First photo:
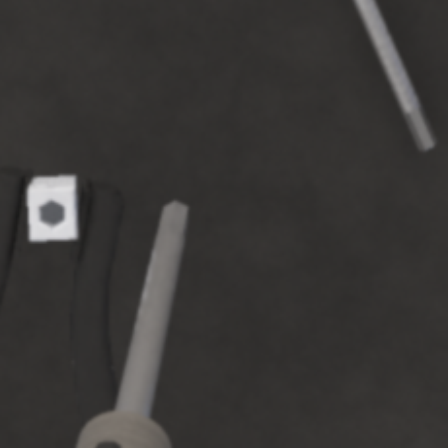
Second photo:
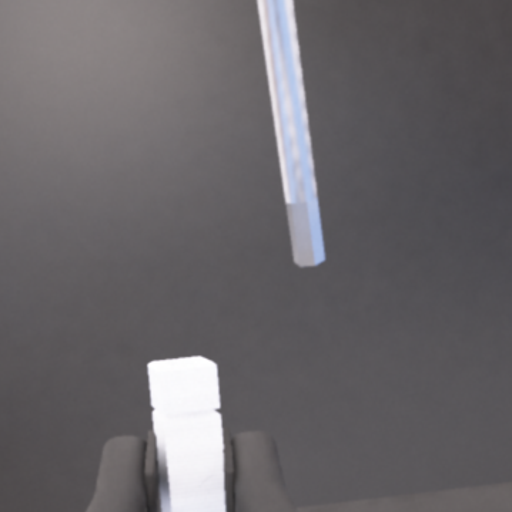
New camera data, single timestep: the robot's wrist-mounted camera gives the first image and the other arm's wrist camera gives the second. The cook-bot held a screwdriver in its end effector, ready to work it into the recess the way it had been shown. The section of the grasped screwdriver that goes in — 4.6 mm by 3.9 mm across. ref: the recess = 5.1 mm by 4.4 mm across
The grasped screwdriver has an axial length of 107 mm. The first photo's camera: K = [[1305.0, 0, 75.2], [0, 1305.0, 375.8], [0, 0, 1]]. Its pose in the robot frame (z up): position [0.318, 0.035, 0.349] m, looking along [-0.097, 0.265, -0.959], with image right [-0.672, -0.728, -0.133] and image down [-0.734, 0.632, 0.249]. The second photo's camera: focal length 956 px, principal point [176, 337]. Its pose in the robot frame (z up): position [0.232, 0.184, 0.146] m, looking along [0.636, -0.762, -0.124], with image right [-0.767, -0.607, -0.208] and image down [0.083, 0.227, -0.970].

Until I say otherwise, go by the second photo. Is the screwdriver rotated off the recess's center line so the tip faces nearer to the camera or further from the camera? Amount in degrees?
20° further
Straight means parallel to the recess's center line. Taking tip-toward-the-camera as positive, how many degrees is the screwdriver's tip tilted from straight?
-20 degrees
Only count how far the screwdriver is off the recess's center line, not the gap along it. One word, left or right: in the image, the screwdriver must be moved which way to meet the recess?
left
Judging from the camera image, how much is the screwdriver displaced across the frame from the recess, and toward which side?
19.7 mm toward the right
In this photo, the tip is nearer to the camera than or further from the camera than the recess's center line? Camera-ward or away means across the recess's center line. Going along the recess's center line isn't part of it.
further
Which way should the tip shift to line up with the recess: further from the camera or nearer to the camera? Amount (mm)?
6.3 mm nearer
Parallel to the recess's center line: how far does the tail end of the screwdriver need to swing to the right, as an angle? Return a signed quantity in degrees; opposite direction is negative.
4
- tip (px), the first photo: [176, 212]
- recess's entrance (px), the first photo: [52, 214]
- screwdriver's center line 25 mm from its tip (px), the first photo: [160, 285]
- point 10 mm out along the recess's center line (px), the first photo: [50, 221]
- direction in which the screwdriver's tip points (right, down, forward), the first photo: [0.16, -0.53, 0.83]
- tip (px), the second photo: [309, 262]
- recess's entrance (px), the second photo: [181, 362]
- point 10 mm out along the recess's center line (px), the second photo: [175, 293]
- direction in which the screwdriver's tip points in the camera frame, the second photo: [0.18, 0.89, 0.42]
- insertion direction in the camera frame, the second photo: [0.09, 0.99, 0.09]
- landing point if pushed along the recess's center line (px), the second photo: [316, 346]
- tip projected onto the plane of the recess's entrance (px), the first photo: [171, 204]
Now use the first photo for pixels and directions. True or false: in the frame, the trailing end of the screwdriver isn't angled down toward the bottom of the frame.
False
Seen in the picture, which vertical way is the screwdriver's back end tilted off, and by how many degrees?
Down, 19°
